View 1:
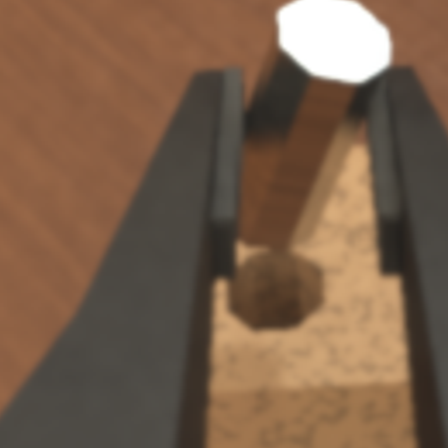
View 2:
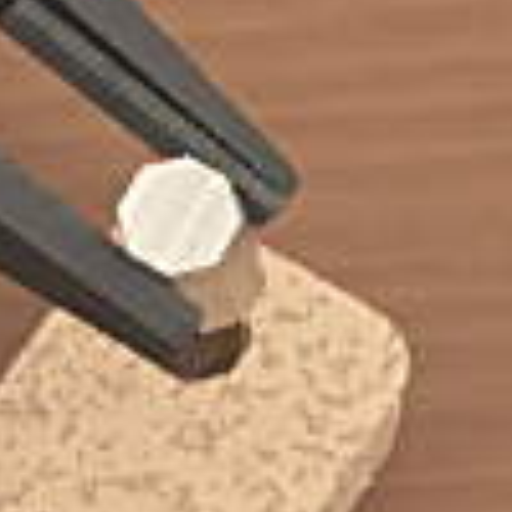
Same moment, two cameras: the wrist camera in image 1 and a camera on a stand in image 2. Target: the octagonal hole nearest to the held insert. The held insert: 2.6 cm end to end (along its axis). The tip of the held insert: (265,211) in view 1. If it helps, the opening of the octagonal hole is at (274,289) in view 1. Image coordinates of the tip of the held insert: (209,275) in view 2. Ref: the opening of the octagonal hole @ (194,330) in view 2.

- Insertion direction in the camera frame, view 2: [-0.05, 0.44, 0.90]
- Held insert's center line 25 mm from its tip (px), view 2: (180,218)

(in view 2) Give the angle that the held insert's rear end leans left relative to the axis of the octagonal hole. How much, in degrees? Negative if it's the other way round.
8

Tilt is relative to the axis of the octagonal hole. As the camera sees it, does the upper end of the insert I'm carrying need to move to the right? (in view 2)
Yes
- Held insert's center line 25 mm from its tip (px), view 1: (331,45)
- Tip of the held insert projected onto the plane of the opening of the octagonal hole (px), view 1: (274,284)

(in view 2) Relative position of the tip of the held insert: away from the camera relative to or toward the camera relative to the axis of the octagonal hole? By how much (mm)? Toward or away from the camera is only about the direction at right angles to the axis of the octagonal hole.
Toward, 0.3 mm
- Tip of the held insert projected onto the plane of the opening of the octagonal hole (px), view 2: (201,334)

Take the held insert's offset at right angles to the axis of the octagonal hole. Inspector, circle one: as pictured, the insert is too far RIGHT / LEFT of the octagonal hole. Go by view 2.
Right

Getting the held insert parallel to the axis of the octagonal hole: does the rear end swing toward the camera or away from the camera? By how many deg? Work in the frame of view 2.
Away, 17°

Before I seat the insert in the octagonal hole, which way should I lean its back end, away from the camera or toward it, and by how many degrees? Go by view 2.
Away from the camera, by 17 degrees.
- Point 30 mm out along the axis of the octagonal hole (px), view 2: (214,181)
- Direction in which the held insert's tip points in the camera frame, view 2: [0.13, 0.17, 0.98]
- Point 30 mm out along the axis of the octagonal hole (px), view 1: (251,98)
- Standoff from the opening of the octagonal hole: 12.2 mm
